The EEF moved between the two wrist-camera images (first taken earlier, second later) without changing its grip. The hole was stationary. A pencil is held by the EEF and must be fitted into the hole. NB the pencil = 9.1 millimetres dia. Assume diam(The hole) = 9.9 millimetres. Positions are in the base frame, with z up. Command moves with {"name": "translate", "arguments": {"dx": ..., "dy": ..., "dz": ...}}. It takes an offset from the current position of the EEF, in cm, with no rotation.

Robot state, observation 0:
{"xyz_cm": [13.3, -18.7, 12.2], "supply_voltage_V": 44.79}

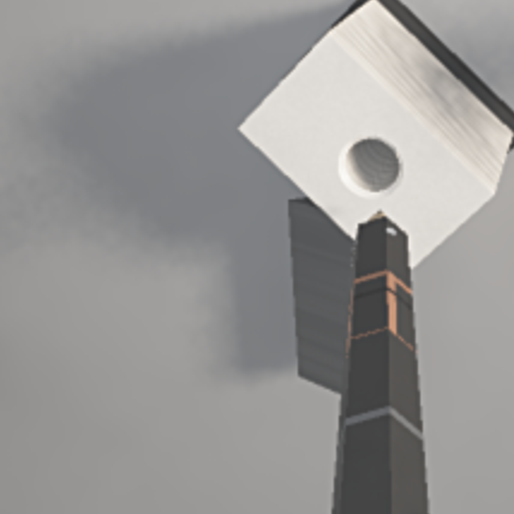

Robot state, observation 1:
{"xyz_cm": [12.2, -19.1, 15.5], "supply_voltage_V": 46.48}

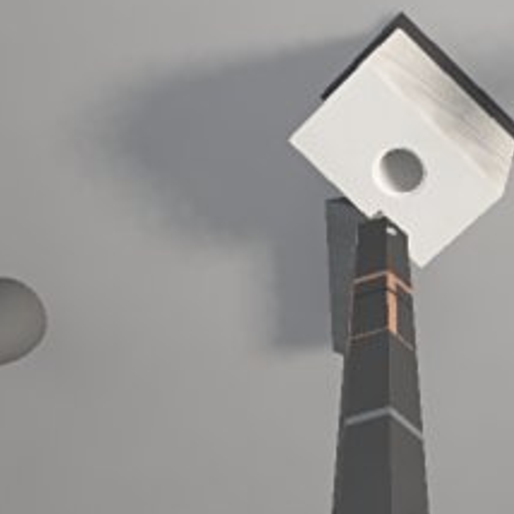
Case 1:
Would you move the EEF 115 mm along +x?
{"name": "translate", "arguments": {"dx": 11.5, "dy": 0.0, "dz": 0.0}}
